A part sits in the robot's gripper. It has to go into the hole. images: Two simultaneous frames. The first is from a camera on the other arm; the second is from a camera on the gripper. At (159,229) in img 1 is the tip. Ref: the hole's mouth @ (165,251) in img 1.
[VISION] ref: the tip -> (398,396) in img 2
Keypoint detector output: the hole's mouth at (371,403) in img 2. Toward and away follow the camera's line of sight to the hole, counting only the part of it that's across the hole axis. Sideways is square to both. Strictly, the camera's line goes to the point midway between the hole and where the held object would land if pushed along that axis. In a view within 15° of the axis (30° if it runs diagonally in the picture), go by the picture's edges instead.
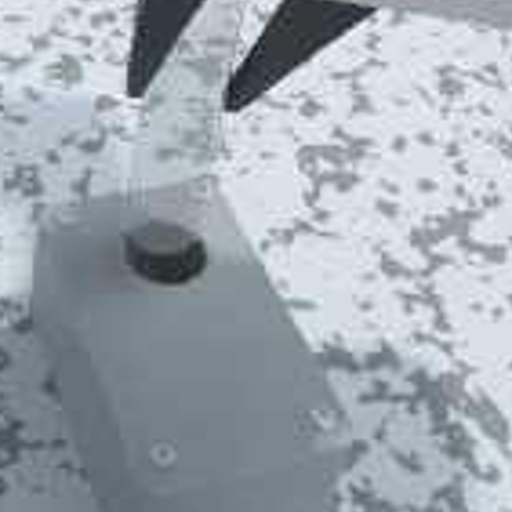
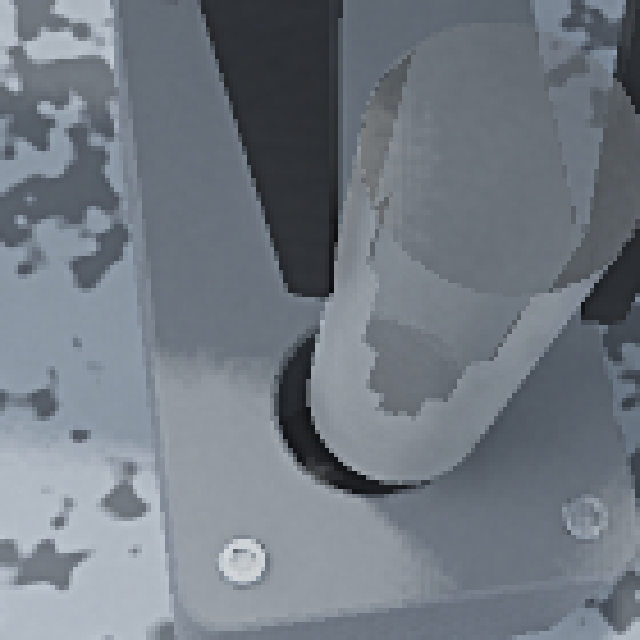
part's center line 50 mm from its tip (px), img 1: (198,17)
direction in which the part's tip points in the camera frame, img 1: [-0.12, 0.86, 0.49]
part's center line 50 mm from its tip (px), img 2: (497,178)
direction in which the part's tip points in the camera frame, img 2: [-0.17, 0.26, 0.95]
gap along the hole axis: 5.2 mm
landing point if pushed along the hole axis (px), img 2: (390,414)
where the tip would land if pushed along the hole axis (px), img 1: (156,248)
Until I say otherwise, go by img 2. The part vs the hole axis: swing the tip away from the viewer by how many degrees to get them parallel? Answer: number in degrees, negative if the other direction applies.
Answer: -5
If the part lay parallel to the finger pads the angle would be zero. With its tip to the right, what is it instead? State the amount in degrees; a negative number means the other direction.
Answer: -7
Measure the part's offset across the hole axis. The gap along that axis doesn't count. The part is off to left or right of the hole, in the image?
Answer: Right
